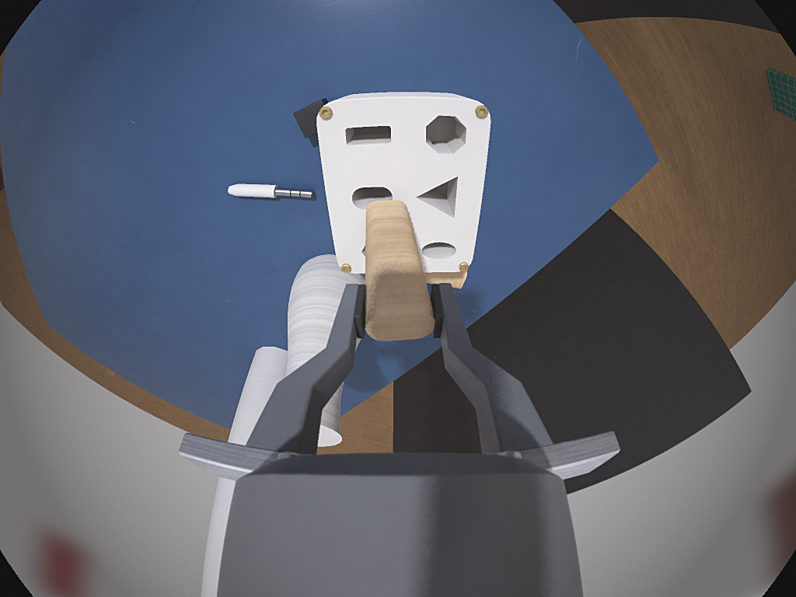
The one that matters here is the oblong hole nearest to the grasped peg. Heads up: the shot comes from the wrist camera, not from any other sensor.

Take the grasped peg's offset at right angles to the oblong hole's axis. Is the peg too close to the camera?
No.
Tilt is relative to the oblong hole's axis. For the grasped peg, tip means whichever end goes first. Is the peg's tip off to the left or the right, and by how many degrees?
The left, 5°
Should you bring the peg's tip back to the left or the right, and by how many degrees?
The right, 5°
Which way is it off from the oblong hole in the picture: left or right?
Right
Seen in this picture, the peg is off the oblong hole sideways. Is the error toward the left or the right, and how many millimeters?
Toward the right, 8.4 mm
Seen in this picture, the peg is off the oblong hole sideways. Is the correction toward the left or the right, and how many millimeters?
Toward the left, 8.4 mm
